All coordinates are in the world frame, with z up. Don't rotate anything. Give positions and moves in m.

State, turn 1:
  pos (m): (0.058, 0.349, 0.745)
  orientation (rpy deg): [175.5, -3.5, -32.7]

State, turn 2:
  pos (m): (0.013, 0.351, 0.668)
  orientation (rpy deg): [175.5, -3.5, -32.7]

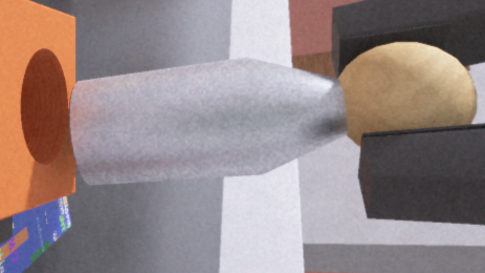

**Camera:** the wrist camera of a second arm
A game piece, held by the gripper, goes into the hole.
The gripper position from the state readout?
(0.013, 0.351, 0.668)
